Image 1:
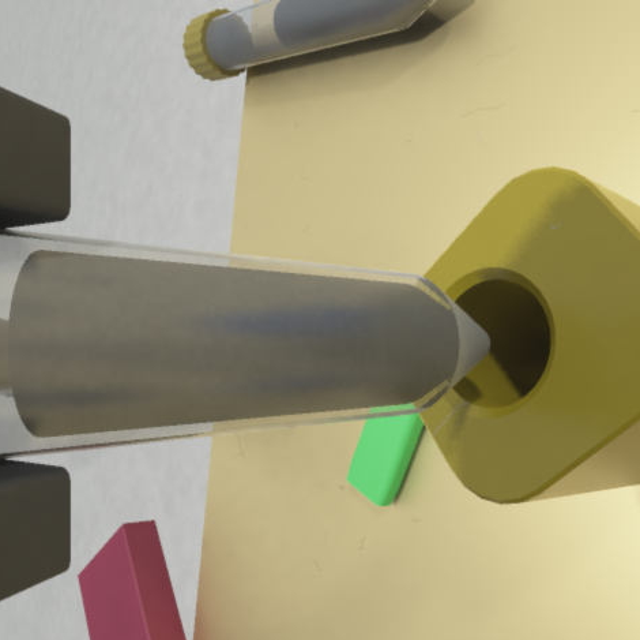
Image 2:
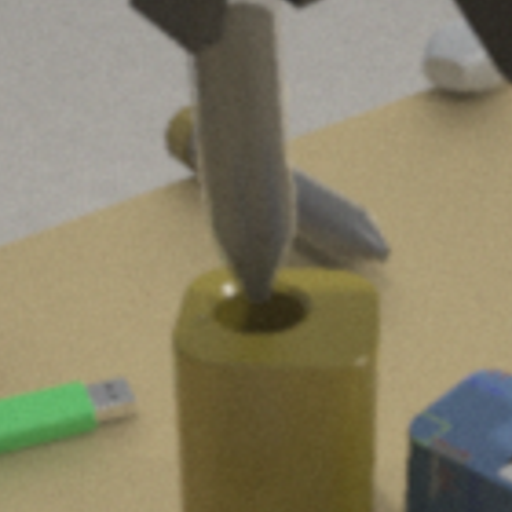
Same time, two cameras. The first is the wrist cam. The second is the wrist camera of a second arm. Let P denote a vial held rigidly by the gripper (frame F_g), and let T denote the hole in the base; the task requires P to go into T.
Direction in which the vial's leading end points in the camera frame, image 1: [0.74, 0.00, 0.67]
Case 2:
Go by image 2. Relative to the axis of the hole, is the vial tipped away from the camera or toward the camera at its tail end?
Toward
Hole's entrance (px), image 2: (259, 305)
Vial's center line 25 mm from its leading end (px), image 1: (362, 343)
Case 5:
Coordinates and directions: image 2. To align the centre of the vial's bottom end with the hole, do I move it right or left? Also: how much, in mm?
0.3 mm right
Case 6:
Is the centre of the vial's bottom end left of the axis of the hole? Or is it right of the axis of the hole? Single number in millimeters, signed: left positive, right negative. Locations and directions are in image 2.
0.3
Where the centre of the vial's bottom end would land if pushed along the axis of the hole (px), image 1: (484, 345)
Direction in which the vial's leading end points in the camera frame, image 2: [0.06, 0.86, 0.50]
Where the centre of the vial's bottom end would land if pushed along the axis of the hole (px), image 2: (258, 306)
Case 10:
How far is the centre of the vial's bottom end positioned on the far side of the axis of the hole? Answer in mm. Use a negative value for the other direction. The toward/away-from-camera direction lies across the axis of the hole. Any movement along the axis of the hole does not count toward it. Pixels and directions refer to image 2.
-0.2
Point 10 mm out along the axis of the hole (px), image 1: (446, 337)
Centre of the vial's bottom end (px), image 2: (258, 297)
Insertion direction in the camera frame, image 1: [0.73, 0.08, 0.67]
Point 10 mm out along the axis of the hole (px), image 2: (258, 266)
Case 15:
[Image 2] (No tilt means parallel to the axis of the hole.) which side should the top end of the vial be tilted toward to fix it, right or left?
right
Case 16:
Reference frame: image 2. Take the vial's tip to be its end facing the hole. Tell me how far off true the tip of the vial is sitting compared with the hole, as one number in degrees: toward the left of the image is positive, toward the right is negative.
-4°
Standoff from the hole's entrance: 2.2 mm
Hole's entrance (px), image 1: (485, 342)
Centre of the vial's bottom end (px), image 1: (476, 343)
